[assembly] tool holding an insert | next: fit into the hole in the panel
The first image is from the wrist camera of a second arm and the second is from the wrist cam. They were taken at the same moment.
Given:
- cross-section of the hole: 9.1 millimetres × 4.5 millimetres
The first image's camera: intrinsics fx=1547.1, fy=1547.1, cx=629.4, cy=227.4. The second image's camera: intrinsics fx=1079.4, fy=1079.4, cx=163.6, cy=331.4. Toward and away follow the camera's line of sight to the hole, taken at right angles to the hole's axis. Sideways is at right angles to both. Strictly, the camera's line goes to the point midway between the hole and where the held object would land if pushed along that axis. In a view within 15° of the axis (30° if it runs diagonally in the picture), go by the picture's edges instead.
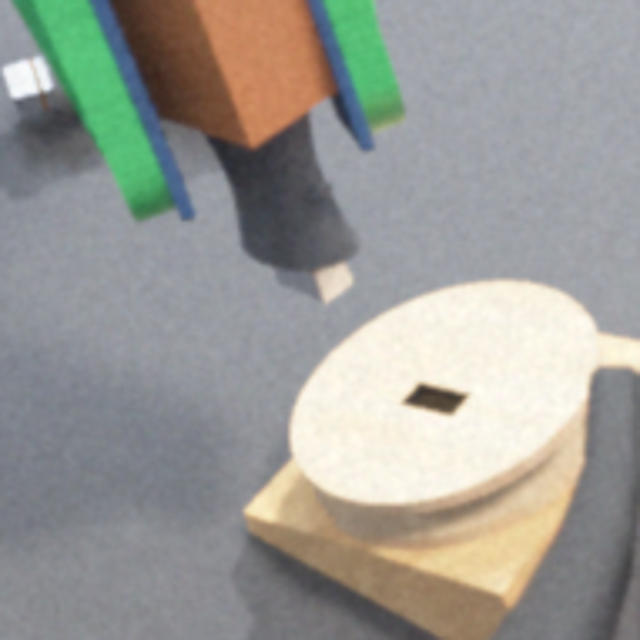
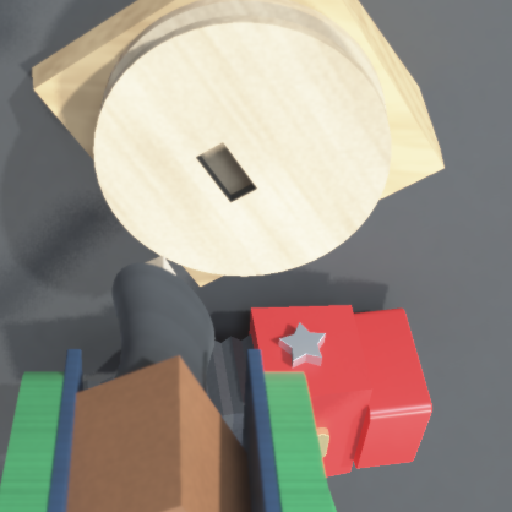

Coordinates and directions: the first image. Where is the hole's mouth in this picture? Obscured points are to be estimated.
[435, 399]

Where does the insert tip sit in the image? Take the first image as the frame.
[315, 284]

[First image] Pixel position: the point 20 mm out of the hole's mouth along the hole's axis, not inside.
[380, 276]

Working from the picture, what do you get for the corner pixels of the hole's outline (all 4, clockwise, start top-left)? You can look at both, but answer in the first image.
[418, 381], [473, 393], [452, 417], [397, 404]

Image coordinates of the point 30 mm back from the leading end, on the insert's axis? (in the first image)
[228, 58]

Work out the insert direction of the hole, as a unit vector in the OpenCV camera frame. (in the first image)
[0.26, 0.79, 0.55]

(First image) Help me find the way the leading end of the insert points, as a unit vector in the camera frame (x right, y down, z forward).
[0.20, 0.82, 0.54]

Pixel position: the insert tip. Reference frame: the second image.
[164, 284]

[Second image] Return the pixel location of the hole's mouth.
[226, 173]

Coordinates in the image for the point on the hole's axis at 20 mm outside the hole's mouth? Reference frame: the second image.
[223, 261]

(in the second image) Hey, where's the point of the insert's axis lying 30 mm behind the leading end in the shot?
[164, 468]

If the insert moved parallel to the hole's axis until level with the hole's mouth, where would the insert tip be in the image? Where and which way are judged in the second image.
[175, 178]

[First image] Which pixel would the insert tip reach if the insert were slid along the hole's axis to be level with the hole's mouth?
[385, 429]

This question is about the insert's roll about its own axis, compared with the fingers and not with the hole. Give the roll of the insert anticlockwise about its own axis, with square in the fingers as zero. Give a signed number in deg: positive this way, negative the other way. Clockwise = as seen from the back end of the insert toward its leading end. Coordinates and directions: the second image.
+27

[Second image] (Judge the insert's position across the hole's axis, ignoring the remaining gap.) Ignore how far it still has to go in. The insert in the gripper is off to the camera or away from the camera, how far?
Away from the camera, 1 mm.

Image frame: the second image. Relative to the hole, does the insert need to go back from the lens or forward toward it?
Forward toward the lens, 1 mm.

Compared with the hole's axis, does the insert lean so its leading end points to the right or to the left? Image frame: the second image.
left

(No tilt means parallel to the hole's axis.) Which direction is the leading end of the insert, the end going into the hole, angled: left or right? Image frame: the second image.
left

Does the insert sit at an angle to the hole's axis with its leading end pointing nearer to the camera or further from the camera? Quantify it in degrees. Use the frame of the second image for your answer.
0°

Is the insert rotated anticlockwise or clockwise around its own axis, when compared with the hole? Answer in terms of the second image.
clockwise

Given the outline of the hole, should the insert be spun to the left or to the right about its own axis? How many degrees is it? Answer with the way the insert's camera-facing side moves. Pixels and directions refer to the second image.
left, 8°
